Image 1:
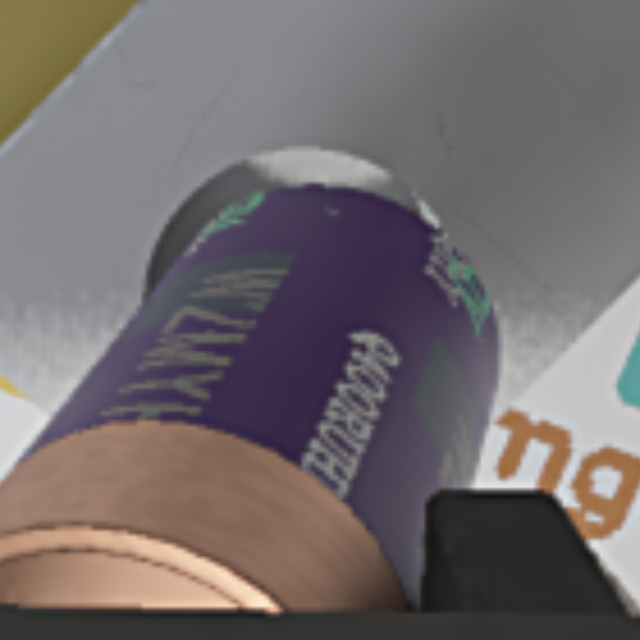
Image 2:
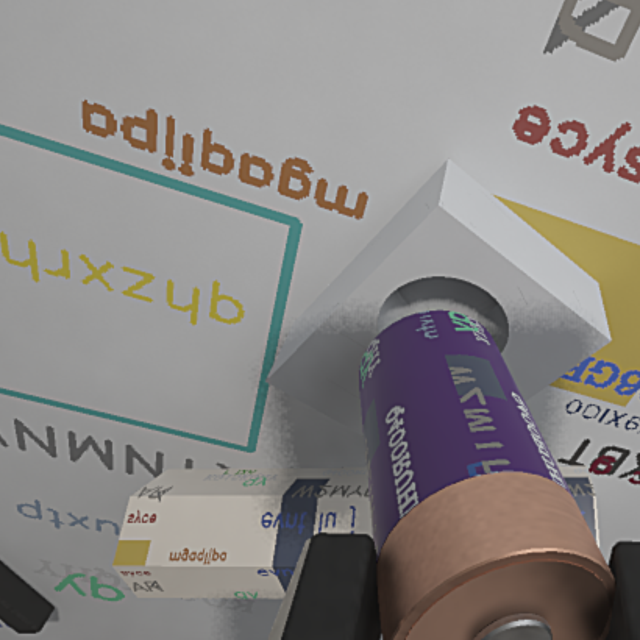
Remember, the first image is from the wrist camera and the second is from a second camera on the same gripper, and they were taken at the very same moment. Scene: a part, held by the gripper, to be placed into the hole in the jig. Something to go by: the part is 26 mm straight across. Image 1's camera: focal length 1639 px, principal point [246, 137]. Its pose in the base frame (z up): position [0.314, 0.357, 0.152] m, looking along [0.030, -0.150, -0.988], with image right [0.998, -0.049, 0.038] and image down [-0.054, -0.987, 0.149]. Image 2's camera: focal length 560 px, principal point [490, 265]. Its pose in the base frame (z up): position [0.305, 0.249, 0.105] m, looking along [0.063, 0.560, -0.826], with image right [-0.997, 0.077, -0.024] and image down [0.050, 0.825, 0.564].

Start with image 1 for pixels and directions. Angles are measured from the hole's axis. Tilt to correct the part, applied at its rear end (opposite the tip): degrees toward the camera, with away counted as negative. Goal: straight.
3.7°
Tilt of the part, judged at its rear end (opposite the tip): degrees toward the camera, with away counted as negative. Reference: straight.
-3.7°
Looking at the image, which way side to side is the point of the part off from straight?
Right
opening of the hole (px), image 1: [302, 306]
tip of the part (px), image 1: [330, 343]
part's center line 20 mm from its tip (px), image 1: [266, 469]
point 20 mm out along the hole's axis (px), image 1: [322, 377]
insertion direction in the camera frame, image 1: [-0.04, -0.15, 0.99]
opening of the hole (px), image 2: [443, 330]
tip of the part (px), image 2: [430, 371]
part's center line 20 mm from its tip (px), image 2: [452, 445]
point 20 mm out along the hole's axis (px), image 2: [432, 406]
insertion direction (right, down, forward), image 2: [0.02, -0.56, 0.83]
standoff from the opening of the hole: 11.5 mm
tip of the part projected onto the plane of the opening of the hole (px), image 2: [436, 330]
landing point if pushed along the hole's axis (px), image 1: [317, 306]
